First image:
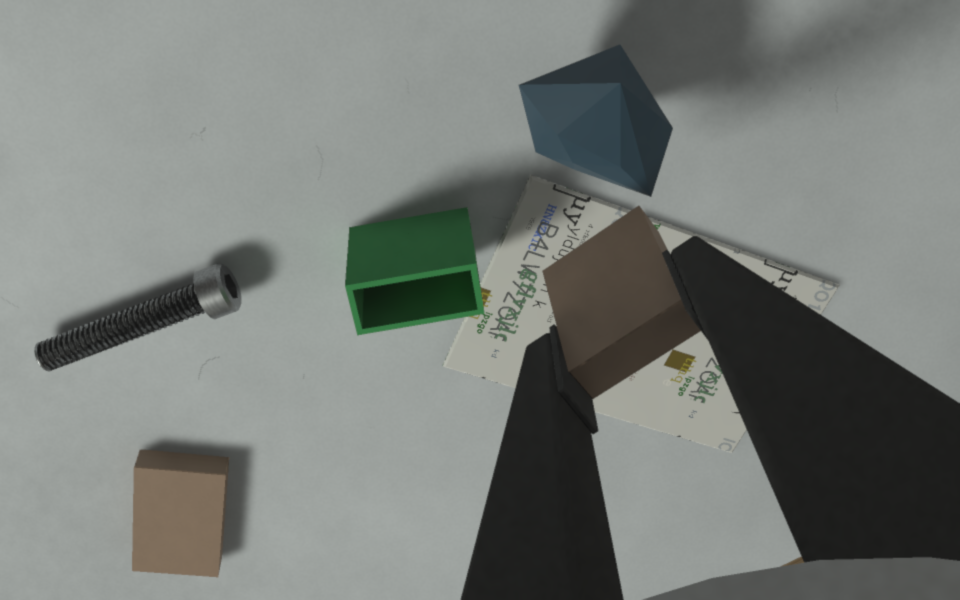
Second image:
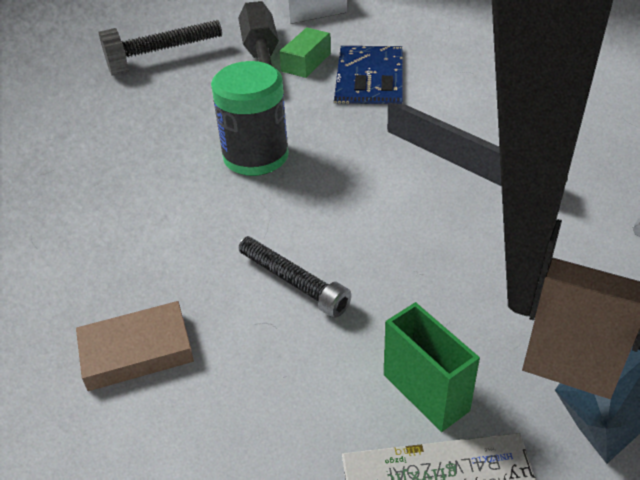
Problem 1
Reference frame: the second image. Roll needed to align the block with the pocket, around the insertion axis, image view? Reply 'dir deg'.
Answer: cw 28
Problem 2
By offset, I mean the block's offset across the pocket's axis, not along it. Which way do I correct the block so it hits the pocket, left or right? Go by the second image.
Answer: left
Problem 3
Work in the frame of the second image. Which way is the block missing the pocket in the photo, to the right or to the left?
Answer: It's missing it to the right.
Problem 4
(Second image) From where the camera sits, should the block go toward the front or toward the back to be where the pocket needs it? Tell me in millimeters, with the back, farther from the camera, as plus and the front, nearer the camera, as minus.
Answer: +12.7 mm
